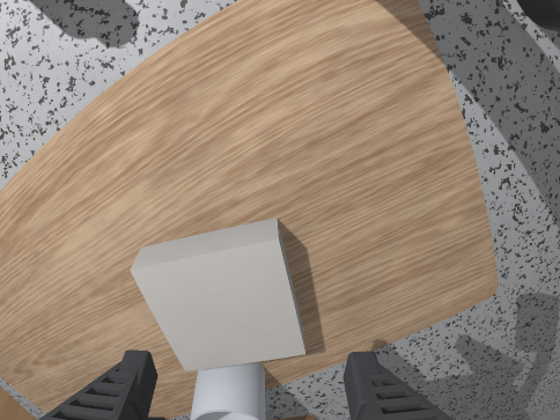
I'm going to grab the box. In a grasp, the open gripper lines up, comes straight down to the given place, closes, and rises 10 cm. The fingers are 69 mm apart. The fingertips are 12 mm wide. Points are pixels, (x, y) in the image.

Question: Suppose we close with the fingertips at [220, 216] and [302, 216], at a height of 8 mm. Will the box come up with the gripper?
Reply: No.
